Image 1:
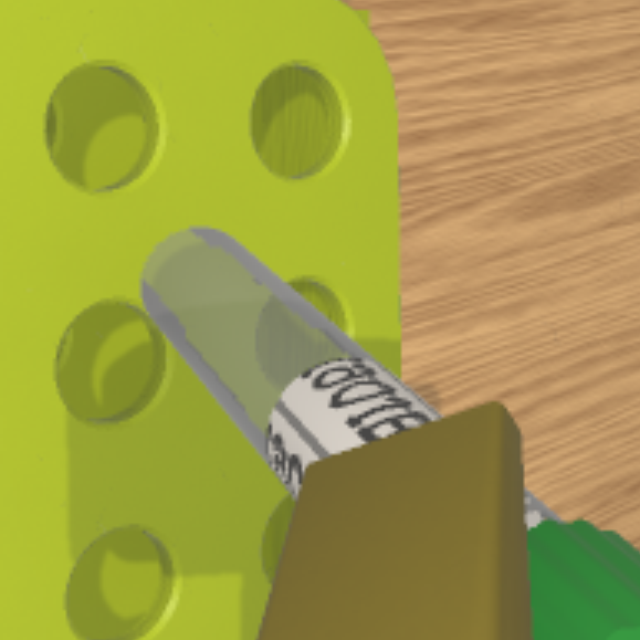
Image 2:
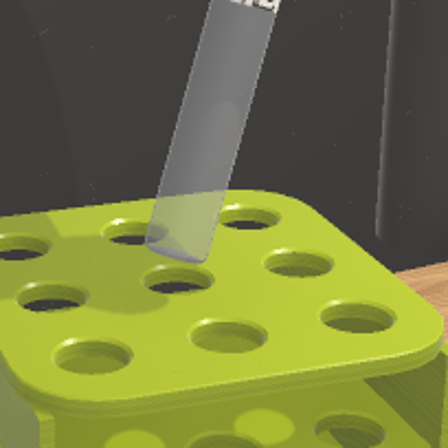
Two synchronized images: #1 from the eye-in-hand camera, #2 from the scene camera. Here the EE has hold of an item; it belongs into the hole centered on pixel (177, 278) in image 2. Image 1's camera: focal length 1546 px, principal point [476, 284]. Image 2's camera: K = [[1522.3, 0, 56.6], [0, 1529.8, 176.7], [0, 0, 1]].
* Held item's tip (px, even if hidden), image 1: [195, 281]
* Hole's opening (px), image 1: [116, 363]
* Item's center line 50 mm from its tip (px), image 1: [321, 410]
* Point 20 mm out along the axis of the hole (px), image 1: [201, 386]
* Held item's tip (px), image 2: [174, 254]
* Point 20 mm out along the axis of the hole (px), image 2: [178, 197]
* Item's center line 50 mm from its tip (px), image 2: [236, 32]
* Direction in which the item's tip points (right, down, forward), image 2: [-0.26, 0.96, 0.13]
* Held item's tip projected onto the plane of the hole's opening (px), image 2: [173, 302]
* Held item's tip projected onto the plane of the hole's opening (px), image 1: [148, 272]

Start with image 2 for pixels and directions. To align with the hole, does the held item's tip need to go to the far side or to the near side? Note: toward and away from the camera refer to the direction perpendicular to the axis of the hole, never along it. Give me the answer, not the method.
Far side

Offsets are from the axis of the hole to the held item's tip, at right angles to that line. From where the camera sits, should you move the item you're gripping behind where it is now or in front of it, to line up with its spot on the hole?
Behind

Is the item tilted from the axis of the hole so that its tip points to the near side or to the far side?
Near side

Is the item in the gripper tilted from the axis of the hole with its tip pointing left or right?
Left

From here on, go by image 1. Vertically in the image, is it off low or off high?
High

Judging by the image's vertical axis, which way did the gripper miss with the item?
Up
